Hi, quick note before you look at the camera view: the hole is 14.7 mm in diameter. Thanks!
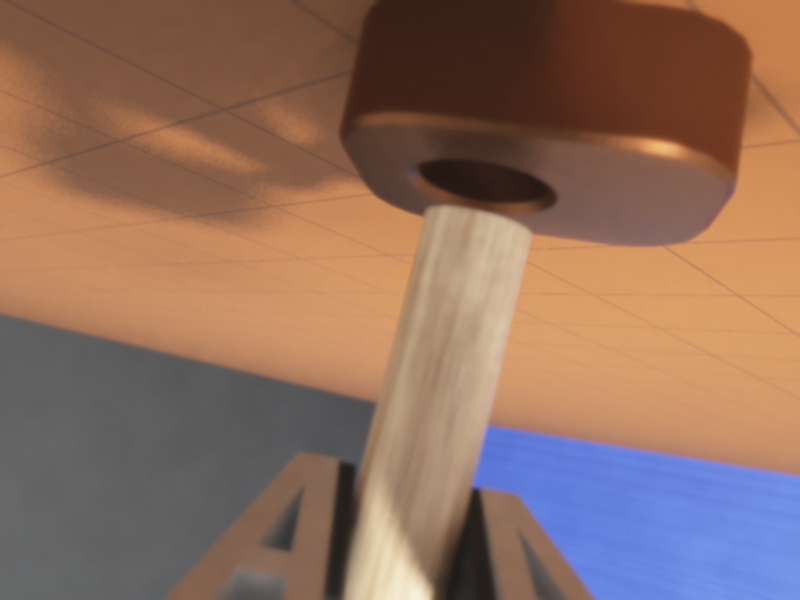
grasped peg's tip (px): (478, 223)
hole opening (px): (481, 188)
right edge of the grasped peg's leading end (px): (531, 236)
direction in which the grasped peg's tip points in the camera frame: [0.24, -0.96, 0.10]
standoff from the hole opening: 4.5 mm
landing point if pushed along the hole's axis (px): (485, 183)
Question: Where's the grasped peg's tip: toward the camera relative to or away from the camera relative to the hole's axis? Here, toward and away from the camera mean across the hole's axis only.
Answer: toward
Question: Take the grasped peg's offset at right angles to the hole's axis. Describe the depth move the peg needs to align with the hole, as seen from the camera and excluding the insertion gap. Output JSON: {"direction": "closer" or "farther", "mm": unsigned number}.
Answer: {"direction": "farther", "mm": 1.9}
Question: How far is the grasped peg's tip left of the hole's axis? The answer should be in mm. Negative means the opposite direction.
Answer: -0.3
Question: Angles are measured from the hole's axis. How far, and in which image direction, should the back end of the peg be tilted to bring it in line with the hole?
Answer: 3° to the right
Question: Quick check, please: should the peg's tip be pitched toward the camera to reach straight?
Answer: No
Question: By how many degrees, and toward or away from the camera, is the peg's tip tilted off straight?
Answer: 4 degrees, toward the camera.
